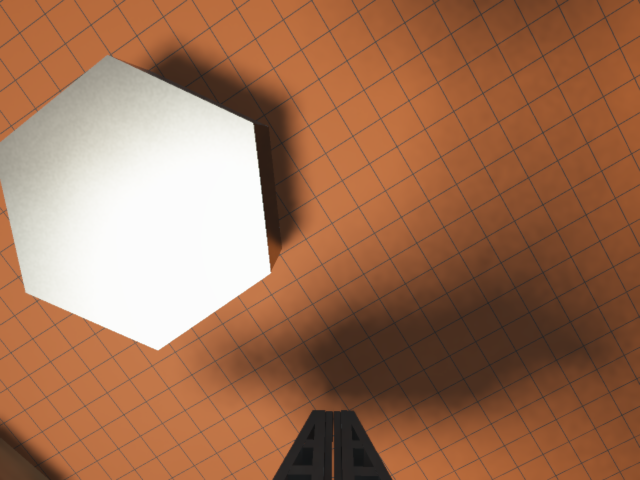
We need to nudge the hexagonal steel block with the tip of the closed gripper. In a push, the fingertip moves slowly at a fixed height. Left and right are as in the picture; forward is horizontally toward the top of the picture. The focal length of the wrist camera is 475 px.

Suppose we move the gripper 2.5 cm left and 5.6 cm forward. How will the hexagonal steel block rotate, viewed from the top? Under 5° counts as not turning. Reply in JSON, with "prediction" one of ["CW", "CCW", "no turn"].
{"prediction": "CCW"}

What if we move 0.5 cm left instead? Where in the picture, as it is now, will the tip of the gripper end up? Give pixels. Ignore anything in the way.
(315, 418)

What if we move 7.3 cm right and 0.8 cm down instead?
(584, 407)

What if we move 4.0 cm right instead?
(476, 421)

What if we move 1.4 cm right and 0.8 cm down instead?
(380, 404)
